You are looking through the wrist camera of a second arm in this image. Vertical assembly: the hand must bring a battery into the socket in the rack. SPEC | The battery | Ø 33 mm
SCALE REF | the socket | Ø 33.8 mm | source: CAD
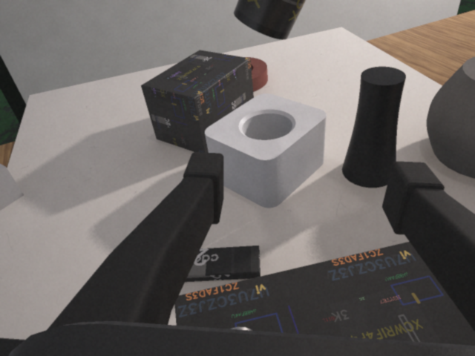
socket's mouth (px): (266, 123)
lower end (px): (260, 25)
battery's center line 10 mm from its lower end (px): (268, 7)
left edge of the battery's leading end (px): (233, 13)
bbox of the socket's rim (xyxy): [241, 110, 292, 138]
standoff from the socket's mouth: 63.8 mm
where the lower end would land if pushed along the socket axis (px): (266, 123)

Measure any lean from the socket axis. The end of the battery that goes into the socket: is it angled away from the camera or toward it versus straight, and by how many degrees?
Toward the camera, 3°

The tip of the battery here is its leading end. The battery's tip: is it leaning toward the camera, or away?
toward

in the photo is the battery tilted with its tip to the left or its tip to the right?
left

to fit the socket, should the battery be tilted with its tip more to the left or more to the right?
right
